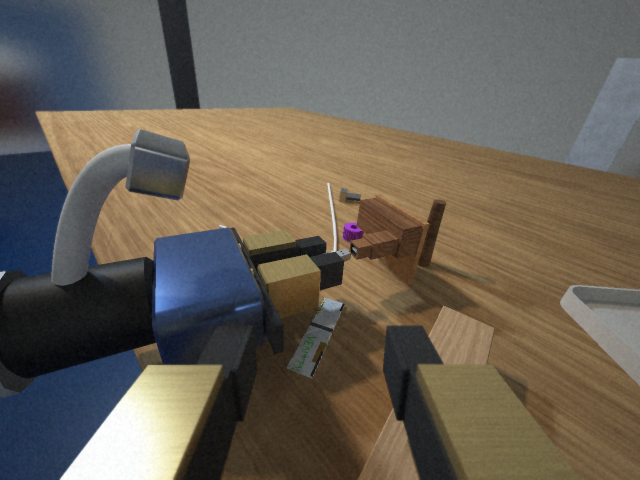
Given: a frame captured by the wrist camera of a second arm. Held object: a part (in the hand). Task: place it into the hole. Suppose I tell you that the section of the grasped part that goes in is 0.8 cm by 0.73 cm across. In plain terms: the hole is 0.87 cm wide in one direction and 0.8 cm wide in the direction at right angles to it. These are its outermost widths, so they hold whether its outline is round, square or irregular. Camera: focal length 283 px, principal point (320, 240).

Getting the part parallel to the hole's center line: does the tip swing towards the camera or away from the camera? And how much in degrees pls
Unclear from this view: probably between 16° towards and 13° away. I'd look again from closer, or from another side.
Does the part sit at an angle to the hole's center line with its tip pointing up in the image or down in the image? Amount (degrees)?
Can't tell exactly from this view: probably between 30° up and 2° up. A closer look or another angle would help.
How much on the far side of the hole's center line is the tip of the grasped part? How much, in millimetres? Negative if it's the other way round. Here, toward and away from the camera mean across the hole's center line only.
-1.7
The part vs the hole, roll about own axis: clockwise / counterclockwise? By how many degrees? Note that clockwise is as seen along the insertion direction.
Unclear from this view: somewhere between 21° clockwise and 26° counterclockwise. I'd look again from closer, or from another side.
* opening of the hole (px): (353, 250)
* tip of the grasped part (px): (348, 254)
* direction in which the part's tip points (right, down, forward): [0.89, -0.29, 0.35]
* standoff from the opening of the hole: 6.8 mm
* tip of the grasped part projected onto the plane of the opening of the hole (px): (355, 252)
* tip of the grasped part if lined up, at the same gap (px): (346, 251)
